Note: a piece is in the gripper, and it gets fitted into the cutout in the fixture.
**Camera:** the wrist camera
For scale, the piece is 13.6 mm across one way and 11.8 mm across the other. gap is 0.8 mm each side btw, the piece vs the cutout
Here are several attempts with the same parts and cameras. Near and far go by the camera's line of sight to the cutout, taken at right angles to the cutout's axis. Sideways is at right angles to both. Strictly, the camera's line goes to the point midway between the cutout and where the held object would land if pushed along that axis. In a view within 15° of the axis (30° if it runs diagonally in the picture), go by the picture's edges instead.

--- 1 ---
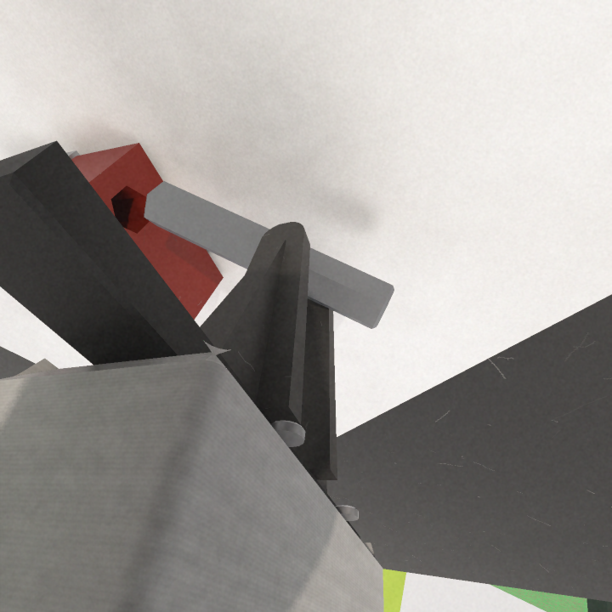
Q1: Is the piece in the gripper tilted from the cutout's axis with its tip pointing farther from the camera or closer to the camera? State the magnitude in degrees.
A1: closer, 9°

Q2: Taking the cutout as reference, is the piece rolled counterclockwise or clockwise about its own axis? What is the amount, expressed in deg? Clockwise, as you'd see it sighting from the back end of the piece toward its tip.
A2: clockwise, 1°

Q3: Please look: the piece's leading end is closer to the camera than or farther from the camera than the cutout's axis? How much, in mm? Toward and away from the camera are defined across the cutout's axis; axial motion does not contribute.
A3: closer, 5.9 mm

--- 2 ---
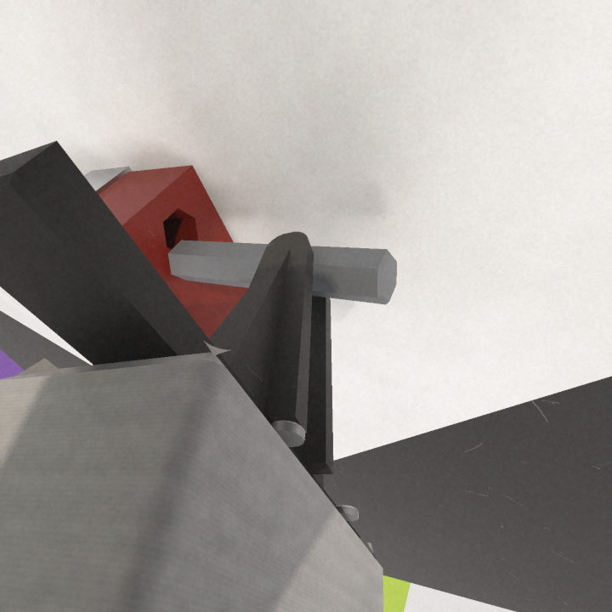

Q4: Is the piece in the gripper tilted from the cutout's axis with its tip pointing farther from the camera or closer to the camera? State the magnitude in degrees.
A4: 0°

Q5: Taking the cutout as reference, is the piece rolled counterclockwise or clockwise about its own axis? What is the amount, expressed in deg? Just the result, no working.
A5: 0°

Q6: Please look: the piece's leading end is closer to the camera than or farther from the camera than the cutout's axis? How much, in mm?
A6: farther, 0.1 mm

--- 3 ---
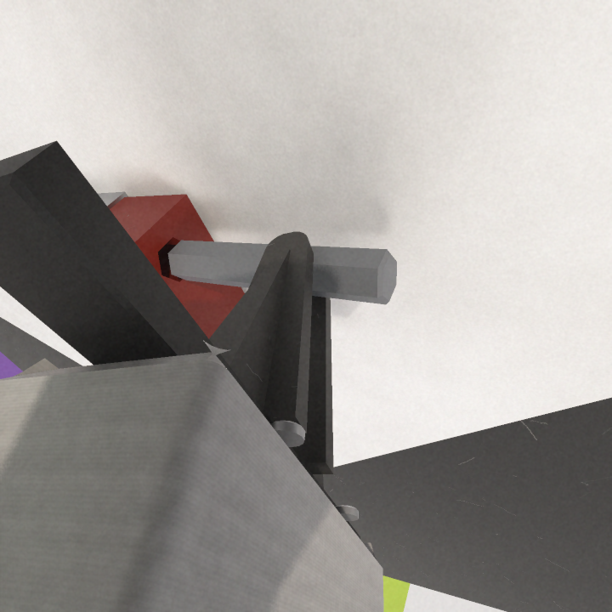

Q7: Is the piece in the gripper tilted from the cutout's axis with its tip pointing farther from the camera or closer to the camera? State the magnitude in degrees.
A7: 0°

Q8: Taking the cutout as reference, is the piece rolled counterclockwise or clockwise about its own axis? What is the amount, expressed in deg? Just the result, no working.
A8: 0°

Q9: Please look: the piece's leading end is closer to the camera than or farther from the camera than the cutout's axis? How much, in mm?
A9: 0.0 mm

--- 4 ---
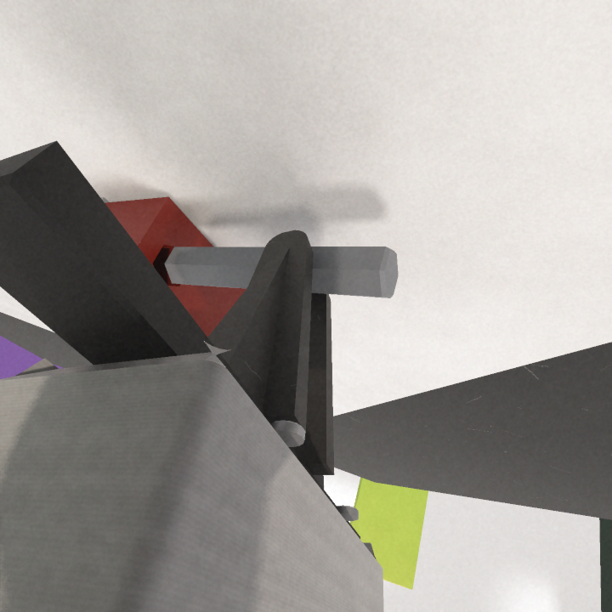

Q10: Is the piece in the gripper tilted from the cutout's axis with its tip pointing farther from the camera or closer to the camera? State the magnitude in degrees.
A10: 0°

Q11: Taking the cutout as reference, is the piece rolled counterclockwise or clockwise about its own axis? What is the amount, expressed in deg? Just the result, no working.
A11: 0°

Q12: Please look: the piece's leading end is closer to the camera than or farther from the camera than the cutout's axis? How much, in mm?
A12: closer, 0.2 mm

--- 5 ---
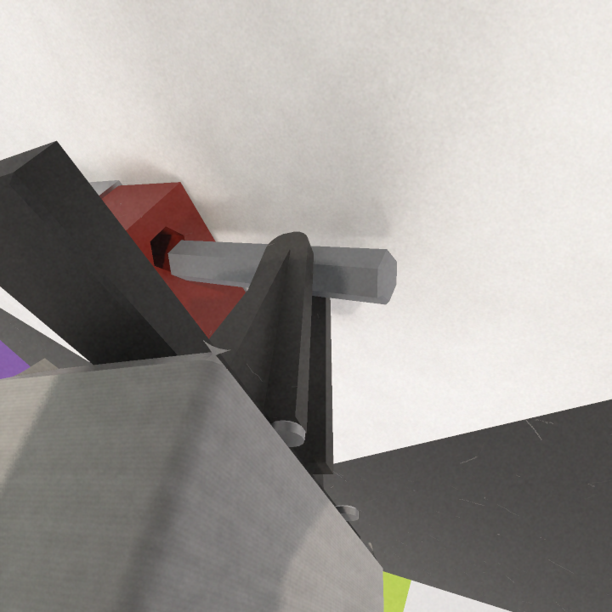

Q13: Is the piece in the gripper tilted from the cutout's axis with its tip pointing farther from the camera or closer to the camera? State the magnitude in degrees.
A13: closer, 1°

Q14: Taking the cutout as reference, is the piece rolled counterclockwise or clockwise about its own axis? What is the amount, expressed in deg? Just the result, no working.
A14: 0°

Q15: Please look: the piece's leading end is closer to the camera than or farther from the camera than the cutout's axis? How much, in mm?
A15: farther, 3.7 mm

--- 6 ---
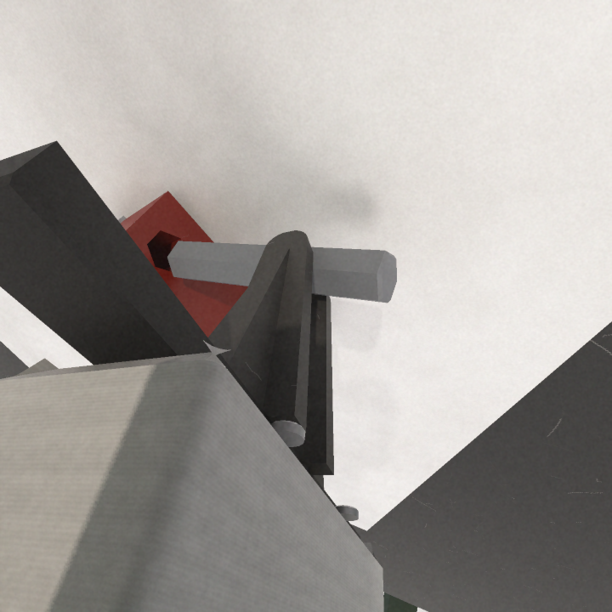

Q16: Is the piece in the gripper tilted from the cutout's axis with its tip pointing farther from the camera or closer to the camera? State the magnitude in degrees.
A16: closer, 1°

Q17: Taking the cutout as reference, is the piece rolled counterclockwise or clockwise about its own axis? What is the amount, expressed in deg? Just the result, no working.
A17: counterclockwise, 10°

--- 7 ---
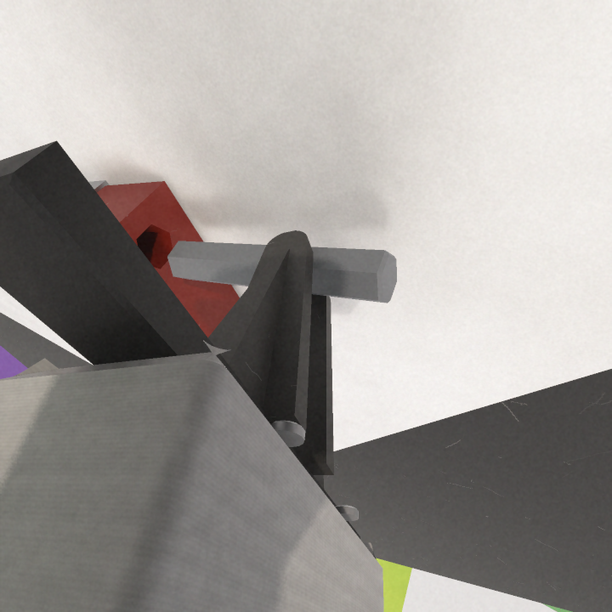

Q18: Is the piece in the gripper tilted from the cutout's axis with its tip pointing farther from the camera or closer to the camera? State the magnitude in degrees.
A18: 0°

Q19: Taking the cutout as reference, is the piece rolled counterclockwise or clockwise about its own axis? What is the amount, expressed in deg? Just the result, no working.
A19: counterclockwise, 7°

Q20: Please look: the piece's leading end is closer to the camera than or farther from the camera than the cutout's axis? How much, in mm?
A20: farther, 2.7 mm

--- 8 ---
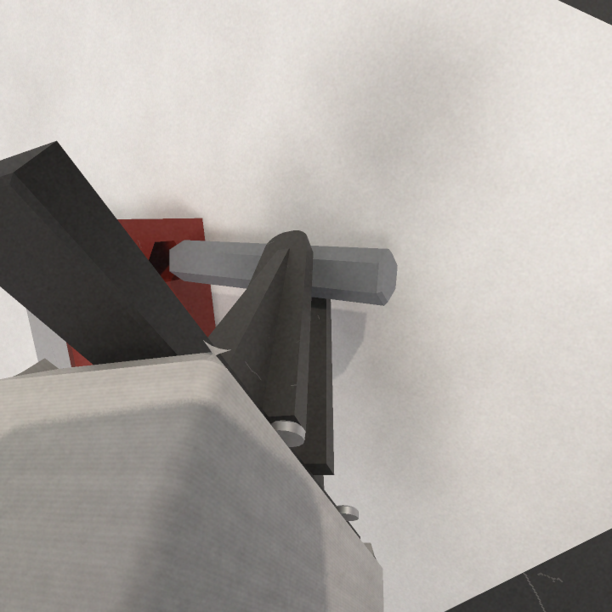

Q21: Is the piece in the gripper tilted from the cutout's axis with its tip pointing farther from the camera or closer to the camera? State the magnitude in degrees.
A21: closer, 1°

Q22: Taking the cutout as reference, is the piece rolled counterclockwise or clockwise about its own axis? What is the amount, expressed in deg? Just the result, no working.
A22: counterclockwise, 24°

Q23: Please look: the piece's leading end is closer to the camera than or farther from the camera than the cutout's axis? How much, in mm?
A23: farther, 2.6 mm
